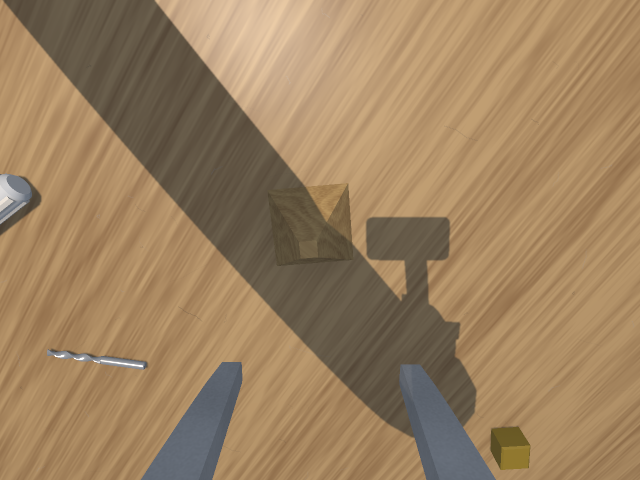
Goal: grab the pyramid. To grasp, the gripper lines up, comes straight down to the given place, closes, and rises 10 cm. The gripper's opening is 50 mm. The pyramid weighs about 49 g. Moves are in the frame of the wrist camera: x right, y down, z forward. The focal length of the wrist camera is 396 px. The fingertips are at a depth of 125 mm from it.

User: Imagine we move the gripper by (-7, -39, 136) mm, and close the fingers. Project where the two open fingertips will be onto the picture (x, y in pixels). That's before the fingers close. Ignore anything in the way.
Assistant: (272, 243) and (348, 244)

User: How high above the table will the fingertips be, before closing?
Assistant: 35 mm

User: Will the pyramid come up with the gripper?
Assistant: Yes.

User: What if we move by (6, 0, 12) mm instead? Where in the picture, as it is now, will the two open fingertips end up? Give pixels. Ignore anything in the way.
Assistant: (267, 359) and (411, 361)

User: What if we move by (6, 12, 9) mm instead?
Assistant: (264, 398) and (411, 400)
